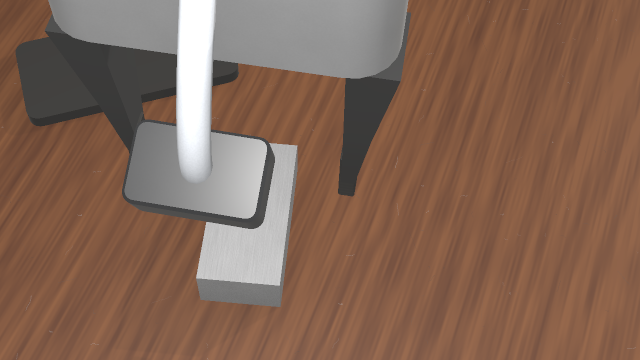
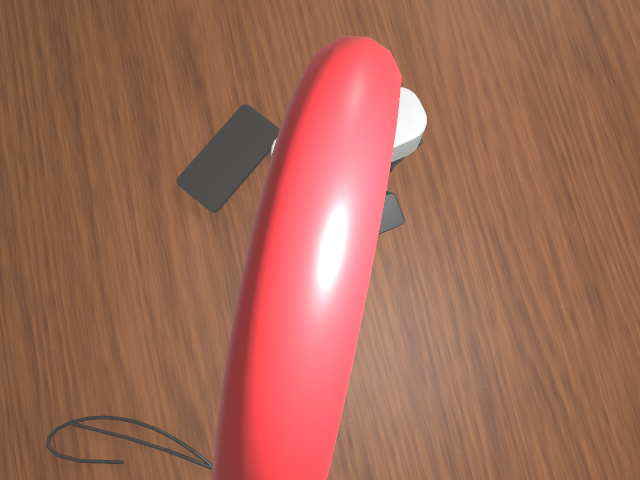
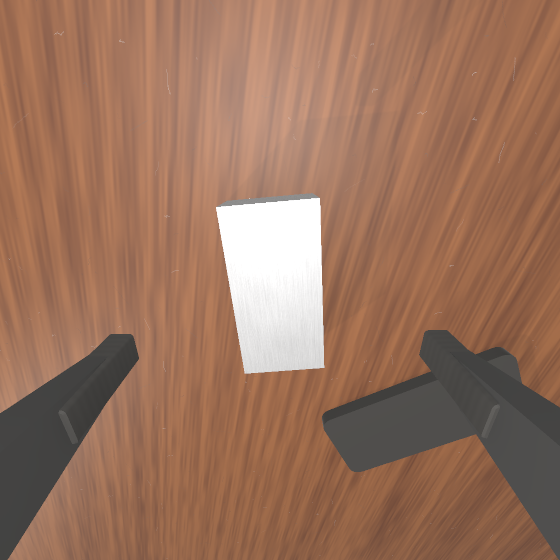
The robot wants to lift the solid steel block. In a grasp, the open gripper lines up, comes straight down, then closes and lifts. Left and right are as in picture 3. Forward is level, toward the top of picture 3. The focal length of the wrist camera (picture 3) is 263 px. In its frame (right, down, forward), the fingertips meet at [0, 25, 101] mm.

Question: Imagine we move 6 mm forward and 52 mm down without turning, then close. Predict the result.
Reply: It's held firmly, and lifts cleanly.
